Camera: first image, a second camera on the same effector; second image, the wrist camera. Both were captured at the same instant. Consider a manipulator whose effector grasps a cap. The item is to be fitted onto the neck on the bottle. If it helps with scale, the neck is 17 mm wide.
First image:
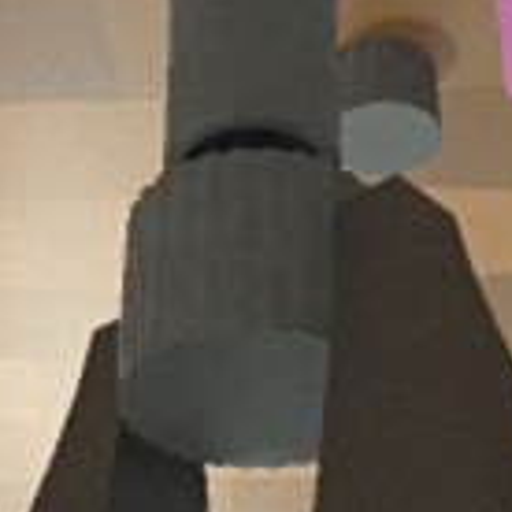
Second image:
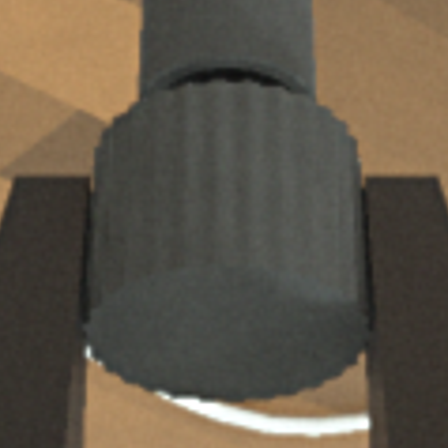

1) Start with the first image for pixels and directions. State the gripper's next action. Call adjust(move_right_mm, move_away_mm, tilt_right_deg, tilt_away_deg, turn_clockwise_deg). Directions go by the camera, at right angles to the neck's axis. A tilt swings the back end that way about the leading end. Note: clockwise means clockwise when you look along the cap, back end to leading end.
adjust(-0.6, -0.6, 0, 0, 0)
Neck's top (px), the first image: [252, 173]
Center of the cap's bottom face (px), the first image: [258, 230]
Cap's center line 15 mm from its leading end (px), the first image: [257, 372]
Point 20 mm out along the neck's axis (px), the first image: [251, 357]
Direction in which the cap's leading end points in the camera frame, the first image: [0.00, -0.79, 0.61]
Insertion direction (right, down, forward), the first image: [0.00, -0.79, 0.61]
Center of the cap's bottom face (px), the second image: [226, 162]
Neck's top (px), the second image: [227, 113]
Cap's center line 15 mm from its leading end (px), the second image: [227, 306]
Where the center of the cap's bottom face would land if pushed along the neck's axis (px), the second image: [226, 108]
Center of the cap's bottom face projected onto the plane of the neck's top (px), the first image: [258, 177]
